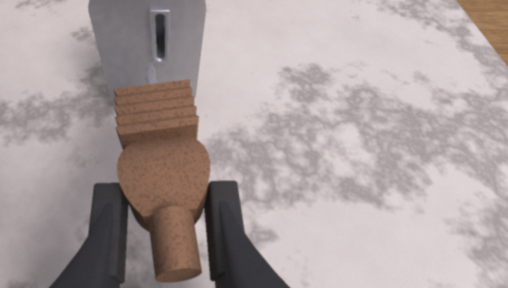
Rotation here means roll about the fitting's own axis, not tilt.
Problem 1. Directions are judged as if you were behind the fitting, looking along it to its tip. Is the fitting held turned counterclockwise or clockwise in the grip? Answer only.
counterclockwise
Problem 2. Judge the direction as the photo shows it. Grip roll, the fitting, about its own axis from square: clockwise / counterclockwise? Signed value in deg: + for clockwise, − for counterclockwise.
-2
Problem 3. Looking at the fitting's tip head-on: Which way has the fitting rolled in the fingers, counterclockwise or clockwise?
clockwise
